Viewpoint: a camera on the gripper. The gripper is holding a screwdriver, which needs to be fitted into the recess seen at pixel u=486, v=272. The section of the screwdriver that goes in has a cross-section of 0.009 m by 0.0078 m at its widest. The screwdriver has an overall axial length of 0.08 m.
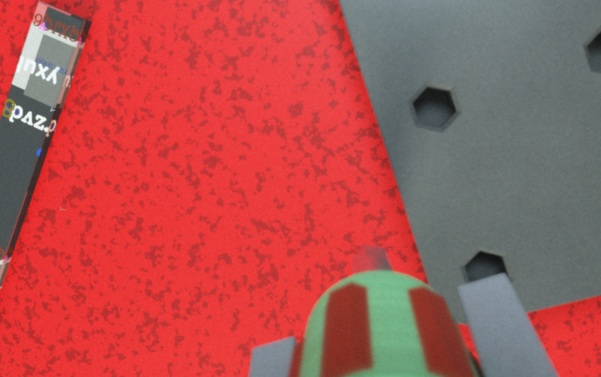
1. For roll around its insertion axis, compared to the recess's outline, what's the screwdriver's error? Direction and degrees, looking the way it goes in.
Counterclockwise 2°
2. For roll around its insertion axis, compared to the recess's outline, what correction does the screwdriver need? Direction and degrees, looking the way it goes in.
Clockwise 2°
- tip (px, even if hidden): (371, 261)
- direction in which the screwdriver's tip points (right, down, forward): [0.12, -0.17, 0.98]
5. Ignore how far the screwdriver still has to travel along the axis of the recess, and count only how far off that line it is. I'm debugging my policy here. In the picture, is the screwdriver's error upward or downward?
Upward
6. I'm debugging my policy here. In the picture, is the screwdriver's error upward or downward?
Upward
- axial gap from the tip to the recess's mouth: 2.0 mm
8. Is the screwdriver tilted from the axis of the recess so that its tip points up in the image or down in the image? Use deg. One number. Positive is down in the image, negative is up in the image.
-5
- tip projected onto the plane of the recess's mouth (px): (372, 259)
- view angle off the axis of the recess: 15°
